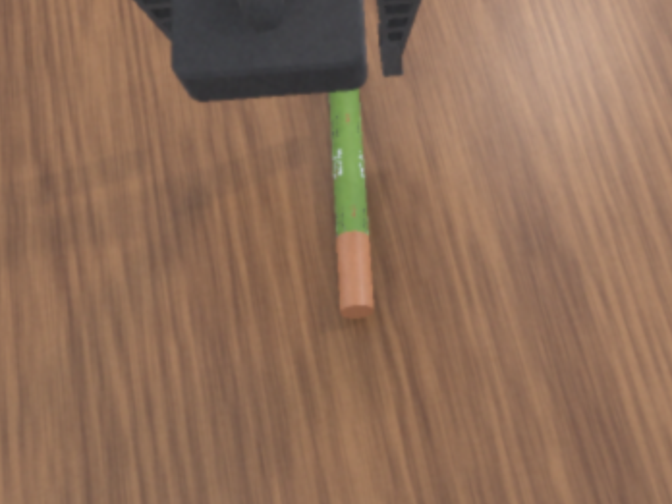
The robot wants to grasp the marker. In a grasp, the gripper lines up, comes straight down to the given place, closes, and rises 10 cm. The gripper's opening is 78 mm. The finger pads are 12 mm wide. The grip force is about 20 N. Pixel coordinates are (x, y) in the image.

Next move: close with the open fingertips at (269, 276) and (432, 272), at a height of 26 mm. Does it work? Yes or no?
No
